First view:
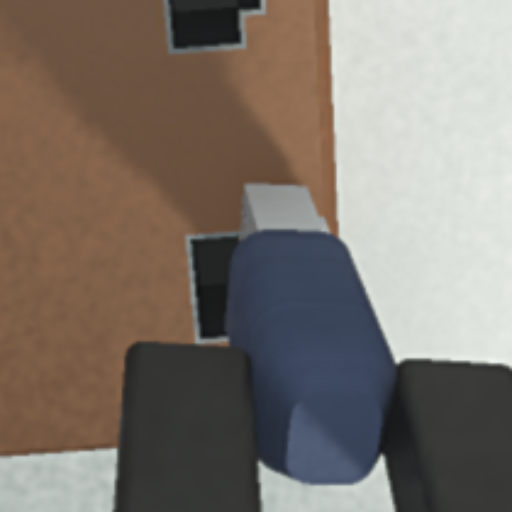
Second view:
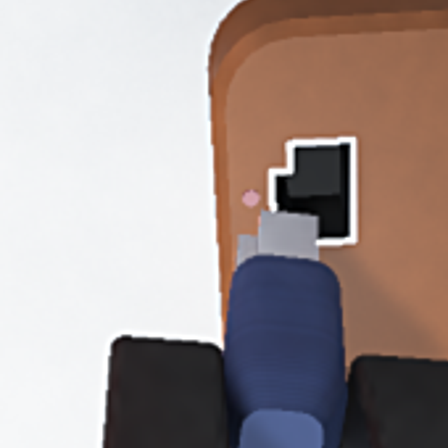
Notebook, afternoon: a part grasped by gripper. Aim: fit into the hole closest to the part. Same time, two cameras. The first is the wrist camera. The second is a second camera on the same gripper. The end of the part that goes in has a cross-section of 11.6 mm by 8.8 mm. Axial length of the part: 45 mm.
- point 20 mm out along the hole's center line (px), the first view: x=230, y=368
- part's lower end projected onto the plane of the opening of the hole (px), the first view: x=269, y=226
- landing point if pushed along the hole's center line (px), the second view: x=281, y=248
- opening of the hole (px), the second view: x=322, y=192
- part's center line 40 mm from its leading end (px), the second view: x=280, y=424
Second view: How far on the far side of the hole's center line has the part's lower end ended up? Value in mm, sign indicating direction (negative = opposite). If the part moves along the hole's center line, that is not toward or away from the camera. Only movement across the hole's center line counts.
5.8
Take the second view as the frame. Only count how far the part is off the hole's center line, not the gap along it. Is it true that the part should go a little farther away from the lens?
No
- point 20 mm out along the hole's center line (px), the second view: x=339, y=260
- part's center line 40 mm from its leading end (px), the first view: x=324, y=411
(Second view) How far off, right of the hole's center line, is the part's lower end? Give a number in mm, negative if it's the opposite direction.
-6.2
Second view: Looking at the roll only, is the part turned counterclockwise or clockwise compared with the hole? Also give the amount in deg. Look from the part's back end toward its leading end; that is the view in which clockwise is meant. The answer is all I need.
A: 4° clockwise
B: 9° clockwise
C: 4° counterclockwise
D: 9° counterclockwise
B
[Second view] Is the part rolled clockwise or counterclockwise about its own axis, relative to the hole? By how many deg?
clockwise, 9°
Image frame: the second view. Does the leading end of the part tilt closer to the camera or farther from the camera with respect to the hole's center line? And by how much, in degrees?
farther, 1°
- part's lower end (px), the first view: x=270, y=236
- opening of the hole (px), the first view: x=226, y=287
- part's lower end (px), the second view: x=282, y=257
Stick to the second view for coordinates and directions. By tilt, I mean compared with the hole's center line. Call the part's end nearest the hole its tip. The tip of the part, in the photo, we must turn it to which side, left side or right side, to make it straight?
left
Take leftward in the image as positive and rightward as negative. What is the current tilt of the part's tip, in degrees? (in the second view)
-4°
